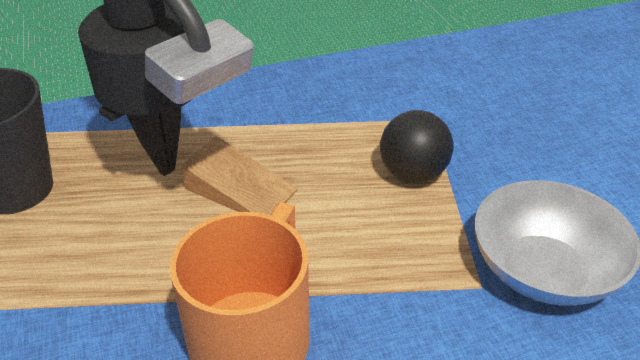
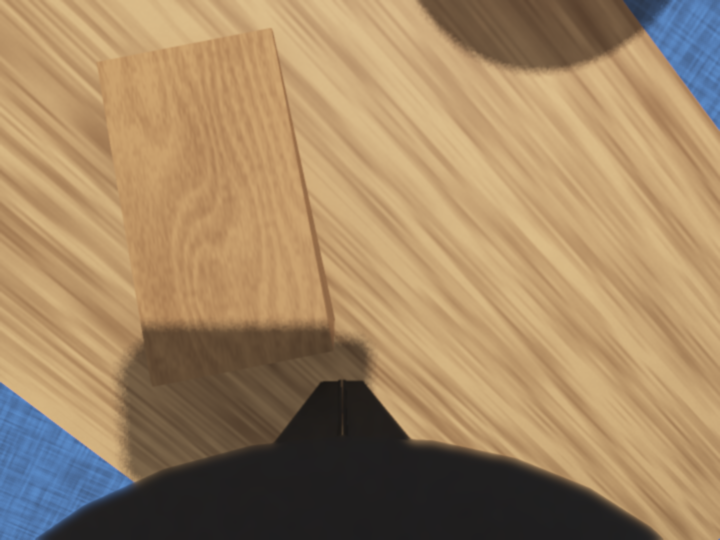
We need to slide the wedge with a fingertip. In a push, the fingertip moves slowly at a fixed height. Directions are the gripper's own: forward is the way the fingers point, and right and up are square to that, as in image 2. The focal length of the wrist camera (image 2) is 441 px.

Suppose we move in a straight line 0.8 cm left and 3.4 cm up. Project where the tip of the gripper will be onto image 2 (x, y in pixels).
(314, 277)

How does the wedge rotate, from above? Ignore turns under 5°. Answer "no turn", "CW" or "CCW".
CCW
